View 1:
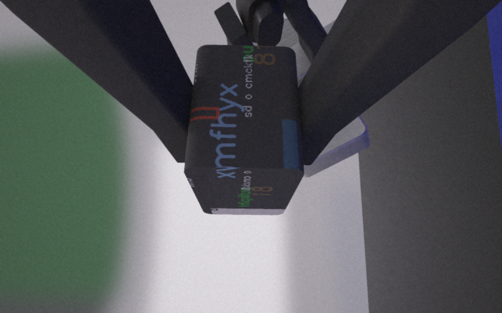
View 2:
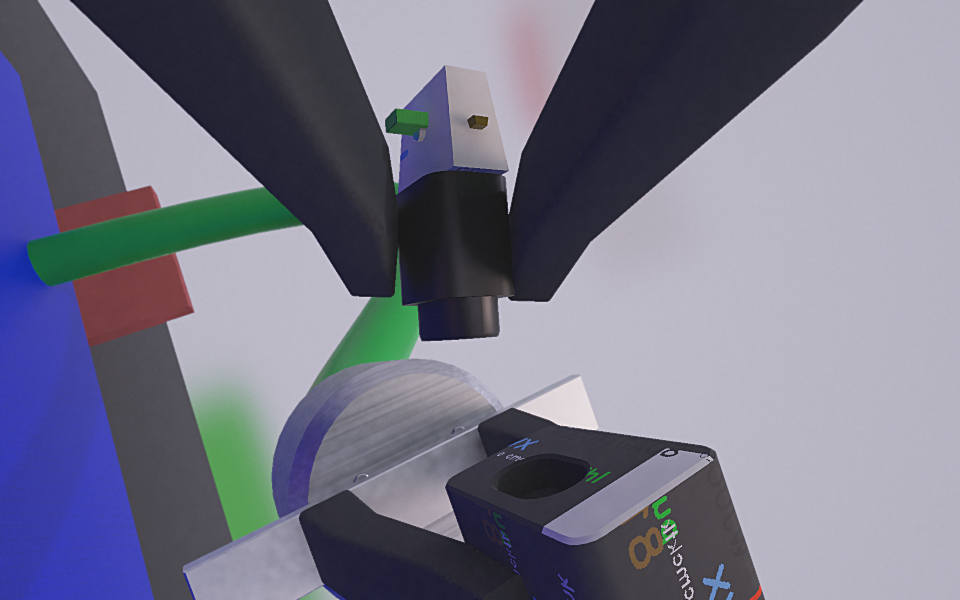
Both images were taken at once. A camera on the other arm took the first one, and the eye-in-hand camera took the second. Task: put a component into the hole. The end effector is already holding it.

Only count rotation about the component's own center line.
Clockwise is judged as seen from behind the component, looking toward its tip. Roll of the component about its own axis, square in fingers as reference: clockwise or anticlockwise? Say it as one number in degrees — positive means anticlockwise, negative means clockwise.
+26
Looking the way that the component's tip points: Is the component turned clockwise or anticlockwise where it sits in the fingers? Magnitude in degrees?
Anticlockwise, 26°
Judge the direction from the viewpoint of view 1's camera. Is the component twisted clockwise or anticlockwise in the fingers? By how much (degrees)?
Clockwise, 26°
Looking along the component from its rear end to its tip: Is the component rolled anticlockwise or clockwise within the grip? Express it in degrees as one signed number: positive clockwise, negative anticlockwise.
-26
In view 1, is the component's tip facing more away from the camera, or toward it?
Toward
